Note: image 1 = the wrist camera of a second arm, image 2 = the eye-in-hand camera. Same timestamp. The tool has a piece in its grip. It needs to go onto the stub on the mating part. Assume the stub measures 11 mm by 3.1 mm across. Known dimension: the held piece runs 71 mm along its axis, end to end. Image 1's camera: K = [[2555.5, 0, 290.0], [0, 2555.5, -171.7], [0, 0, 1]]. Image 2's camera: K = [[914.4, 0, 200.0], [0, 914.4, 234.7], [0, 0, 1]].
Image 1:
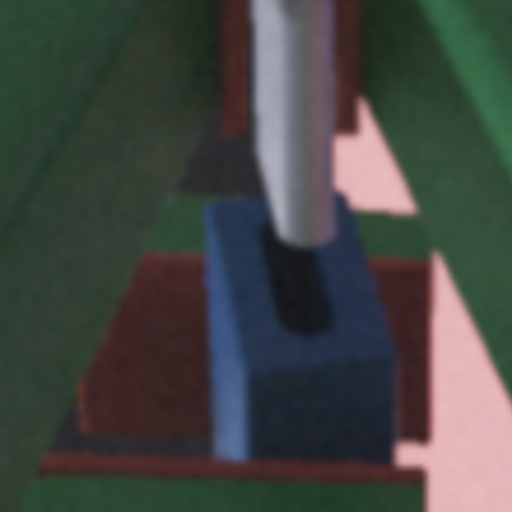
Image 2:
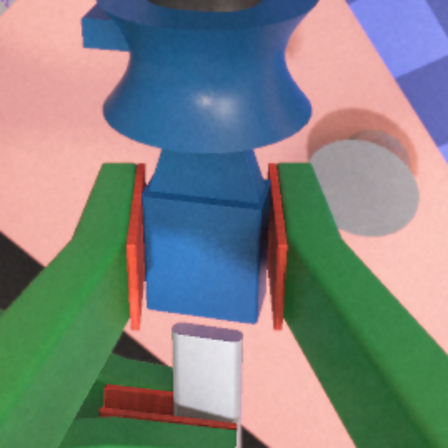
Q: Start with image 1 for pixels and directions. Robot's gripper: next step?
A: It's lined up and straight, so guide it straight on.
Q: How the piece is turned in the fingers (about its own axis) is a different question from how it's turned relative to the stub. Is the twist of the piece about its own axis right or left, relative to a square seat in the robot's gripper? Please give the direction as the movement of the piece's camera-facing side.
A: Right
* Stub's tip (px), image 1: (296, 188)
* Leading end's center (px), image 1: (297, 274)
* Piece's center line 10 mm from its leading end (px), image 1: (299, 417)
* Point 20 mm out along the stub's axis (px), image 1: (301, 474)
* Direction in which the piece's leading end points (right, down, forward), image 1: [-0.01, -0.90, -0.44]
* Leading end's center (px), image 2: (207, 301)
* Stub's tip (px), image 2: (207, 332)
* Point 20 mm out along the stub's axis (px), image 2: (207, 218)
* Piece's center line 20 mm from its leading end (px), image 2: (207, 182)
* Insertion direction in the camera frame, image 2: [0.00, 0.84, 0.54]
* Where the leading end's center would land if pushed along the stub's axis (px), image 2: (207, 332)
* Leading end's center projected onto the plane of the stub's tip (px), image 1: (295, 188)
